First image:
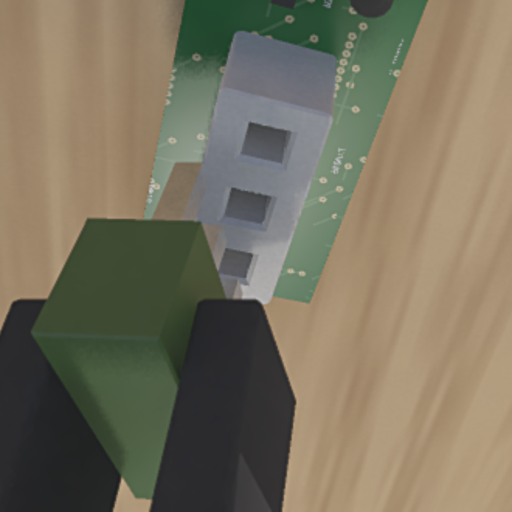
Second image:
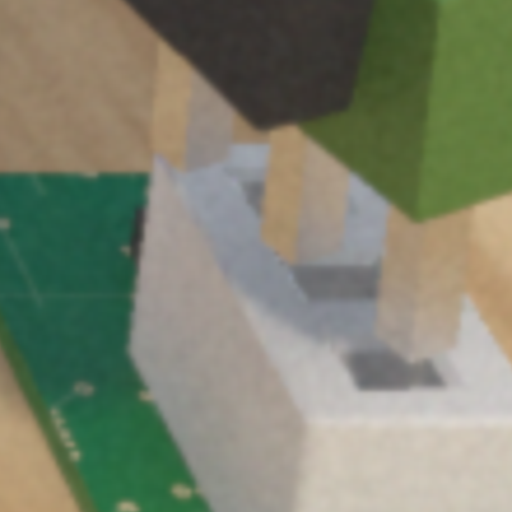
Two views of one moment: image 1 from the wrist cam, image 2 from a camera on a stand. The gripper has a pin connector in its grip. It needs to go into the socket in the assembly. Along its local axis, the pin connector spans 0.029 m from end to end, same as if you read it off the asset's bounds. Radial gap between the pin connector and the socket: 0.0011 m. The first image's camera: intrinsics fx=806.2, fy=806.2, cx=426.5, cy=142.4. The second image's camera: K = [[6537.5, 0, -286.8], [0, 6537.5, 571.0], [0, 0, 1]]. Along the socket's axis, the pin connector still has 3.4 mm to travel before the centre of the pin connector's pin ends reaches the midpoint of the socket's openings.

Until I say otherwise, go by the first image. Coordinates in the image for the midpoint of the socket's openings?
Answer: (246,209)
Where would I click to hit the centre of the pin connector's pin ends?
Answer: (212,233)
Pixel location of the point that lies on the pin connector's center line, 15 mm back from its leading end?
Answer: (181,323)
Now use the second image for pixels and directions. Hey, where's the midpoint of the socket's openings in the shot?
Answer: (343,274)
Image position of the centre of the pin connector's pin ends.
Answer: (300,245)
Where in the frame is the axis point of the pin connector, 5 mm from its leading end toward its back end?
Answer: (307,176)
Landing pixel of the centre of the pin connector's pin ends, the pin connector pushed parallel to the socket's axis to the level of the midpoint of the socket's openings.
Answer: (293,293)
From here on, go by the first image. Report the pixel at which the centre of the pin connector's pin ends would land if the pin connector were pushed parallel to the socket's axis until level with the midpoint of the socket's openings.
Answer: (215,216)
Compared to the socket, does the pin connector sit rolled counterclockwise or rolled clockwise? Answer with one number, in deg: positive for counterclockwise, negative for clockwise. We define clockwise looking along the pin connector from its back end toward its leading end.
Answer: 21
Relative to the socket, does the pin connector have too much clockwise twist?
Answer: No.
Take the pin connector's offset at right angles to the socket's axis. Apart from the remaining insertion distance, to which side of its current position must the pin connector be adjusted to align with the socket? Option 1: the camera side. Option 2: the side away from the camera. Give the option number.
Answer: 1
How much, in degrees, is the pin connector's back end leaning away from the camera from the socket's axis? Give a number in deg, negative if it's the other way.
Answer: 6
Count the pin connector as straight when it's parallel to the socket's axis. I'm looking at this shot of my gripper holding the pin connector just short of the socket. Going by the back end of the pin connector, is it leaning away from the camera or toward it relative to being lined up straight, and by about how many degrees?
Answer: Away from the camera, 6°
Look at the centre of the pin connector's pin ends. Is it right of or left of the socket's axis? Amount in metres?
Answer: left, 0.0040 m
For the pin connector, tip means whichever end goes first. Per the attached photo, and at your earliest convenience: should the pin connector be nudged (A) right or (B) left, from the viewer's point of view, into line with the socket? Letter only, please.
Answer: A
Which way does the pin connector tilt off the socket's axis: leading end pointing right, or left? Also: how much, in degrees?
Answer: right, 5°
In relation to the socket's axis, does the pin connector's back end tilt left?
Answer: yes
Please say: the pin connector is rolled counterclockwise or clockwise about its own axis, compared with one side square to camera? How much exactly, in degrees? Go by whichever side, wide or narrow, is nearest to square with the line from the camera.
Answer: counterclockwise, 24°
